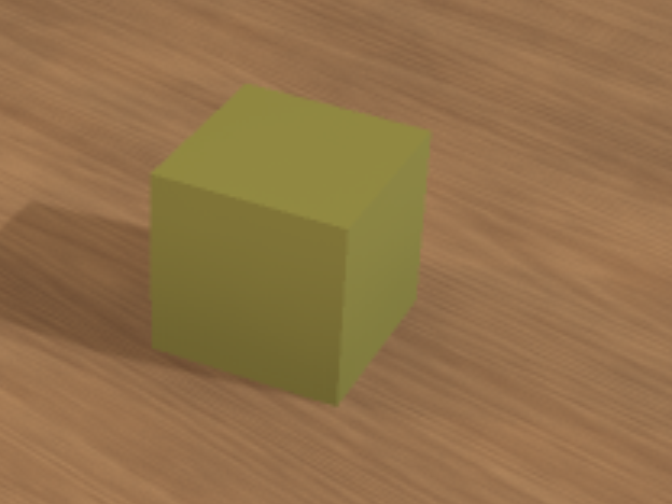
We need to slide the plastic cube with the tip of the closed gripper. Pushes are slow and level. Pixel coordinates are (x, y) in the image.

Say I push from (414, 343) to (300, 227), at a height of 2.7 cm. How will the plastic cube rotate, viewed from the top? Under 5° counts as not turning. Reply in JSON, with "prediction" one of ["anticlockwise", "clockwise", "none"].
{"prediction": "clockwise"}
